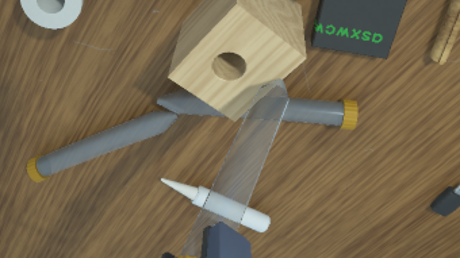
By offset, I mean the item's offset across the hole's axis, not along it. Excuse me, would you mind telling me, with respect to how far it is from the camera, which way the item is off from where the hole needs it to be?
Too far from the camera
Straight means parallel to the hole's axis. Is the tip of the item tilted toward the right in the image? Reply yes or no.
yes
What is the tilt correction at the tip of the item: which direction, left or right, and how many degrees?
Left, 15°
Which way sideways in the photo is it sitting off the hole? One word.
right
